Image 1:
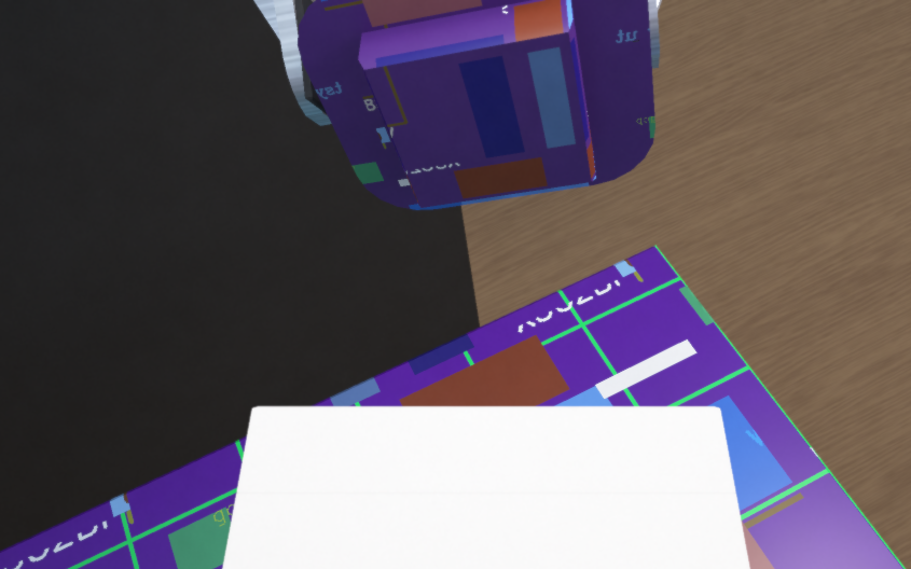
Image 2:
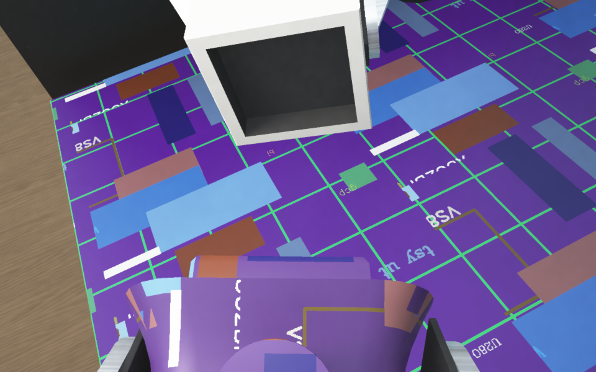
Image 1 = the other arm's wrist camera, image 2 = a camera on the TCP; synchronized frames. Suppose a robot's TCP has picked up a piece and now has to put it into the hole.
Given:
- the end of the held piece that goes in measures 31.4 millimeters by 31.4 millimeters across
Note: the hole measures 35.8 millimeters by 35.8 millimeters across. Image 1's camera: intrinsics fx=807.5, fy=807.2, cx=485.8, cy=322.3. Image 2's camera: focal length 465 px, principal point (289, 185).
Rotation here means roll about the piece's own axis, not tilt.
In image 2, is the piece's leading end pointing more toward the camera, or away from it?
Away
